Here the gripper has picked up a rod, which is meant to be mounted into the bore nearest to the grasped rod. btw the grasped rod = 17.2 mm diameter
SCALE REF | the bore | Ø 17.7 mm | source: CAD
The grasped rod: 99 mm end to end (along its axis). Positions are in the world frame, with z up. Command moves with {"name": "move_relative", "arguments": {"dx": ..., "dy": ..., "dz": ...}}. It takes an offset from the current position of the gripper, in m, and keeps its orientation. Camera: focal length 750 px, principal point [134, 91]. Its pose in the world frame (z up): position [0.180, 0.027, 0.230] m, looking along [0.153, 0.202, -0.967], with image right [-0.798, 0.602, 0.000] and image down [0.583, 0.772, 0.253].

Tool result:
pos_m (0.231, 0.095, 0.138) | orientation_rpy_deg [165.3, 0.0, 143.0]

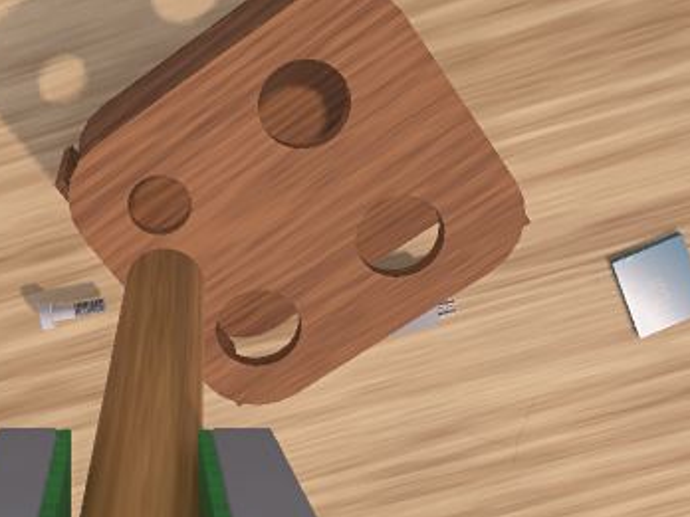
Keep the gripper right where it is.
{"name": "move_relative", "arguments": {"dx": 0.000, "dy": 0.000, "dz": 0.000}}
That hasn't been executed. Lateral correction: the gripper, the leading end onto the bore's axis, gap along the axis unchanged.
{"name": "move_relative", "arguments": {"dx": 0.000, "dy": 0.000, "dz": 0.000}}
